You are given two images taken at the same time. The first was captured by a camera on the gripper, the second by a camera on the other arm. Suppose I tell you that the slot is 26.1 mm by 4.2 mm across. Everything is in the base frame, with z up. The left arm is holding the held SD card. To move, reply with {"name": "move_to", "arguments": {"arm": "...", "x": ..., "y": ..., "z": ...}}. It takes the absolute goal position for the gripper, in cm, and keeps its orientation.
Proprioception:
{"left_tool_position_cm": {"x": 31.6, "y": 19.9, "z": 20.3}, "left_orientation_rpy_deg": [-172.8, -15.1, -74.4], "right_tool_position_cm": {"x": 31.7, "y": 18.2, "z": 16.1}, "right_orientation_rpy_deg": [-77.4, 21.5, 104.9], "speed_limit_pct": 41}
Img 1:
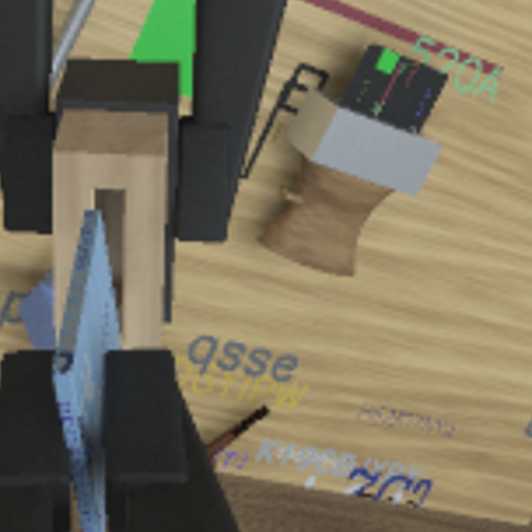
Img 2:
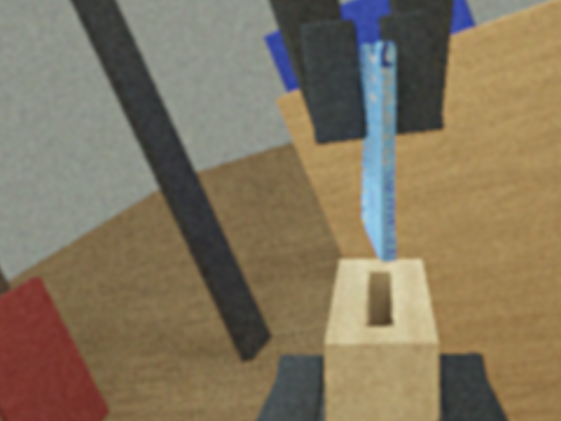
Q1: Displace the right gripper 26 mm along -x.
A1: {"name": "move_to", "arguments": {"arm": "right", "x": 29.1, "y": 18.2, "z": 16.1}}
